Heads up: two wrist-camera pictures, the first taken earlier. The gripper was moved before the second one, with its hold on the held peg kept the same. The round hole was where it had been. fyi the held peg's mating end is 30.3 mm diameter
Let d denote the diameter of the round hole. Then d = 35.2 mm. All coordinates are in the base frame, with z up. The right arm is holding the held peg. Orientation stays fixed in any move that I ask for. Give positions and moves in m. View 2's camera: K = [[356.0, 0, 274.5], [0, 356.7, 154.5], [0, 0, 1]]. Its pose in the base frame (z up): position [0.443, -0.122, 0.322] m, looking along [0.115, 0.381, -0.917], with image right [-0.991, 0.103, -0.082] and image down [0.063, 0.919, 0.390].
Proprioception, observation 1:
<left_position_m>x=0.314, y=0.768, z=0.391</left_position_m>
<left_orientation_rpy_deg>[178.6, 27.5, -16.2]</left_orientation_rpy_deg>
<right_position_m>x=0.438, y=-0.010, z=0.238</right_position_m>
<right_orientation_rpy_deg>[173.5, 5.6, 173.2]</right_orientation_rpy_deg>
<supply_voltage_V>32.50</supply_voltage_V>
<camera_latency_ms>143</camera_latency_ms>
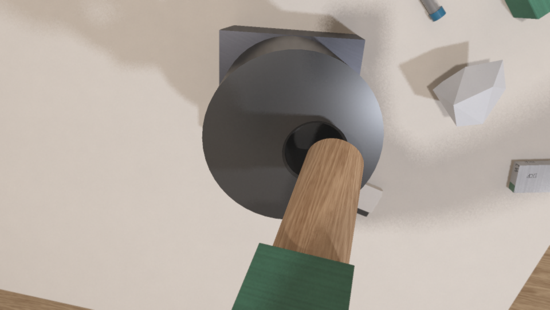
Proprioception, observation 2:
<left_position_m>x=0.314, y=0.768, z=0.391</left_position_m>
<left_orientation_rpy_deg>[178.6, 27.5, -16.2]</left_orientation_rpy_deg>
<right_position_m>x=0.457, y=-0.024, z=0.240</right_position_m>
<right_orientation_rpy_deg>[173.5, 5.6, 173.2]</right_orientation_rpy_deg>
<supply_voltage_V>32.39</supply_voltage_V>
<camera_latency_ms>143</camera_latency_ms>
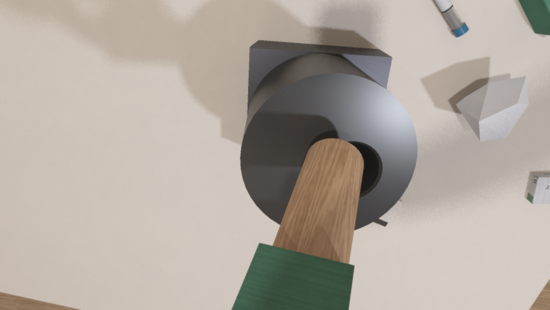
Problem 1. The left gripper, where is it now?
x=0.314, y=0.768, z=0.391
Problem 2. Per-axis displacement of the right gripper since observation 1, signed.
x=0.019, y=-0.014, z=0.002
